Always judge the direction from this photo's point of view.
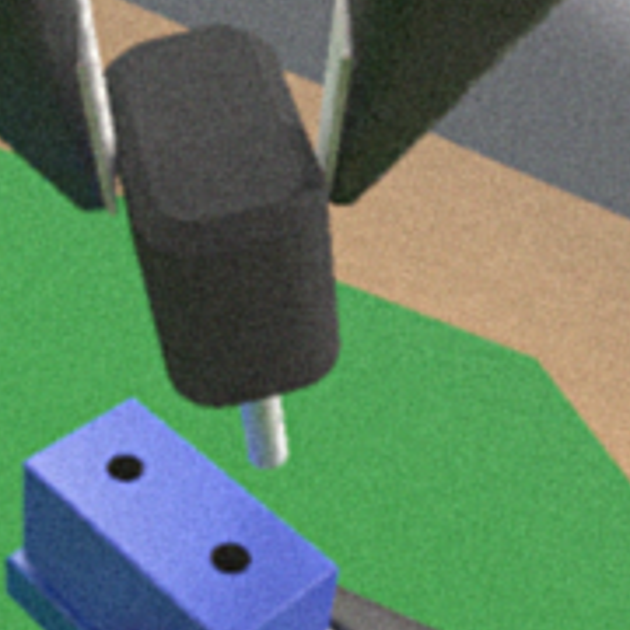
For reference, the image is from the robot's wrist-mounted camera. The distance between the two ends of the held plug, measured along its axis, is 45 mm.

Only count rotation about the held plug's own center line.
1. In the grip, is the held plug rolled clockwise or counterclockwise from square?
Counterclockwise
